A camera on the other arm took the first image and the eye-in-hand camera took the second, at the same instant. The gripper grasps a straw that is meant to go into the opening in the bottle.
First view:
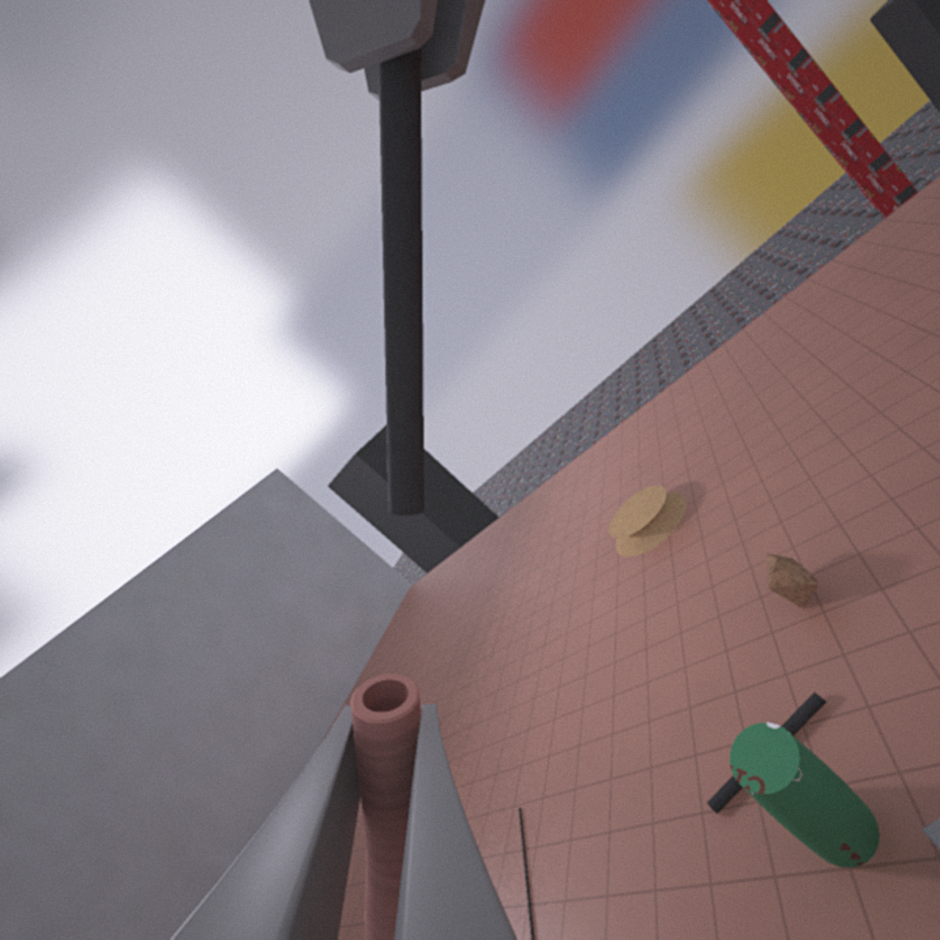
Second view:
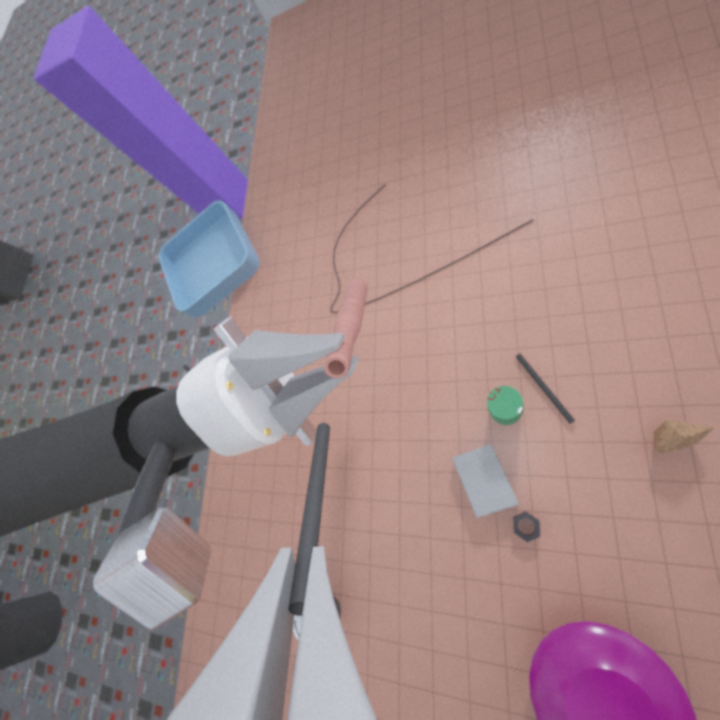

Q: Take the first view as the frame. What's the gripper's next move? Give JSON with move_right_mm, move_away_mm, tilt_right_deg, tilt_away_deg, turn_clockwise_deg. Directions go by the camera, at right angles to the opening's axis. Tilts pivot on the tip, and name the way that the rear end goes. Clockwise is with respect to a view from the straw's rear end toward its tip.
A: {"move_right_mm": -5.8, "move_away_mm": 6.1, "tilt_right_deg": -3, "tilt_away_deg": -3, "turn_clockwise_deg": 0}
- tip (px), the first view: [406, 510]
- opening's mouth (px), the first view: [385, 695]
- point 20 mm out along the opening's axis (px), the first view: [377, 600]
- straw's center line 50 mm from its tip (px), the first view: [401, 156]
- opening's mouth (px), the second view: [336, 367]
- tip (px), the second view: [323, 428]
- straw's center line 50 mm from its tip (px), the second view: [310, 532]
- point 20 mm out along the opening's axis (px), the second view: [330, 388]
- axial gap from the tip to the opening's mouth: 38.4 mm
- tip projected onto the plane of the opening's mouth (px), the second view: [335, 382]
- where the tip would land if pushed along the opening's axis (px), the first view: [419, 714]
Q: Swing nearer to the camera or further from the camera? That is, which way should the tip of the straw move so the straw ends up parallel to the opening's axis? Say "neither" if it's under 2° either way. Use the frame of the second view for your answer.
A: neither
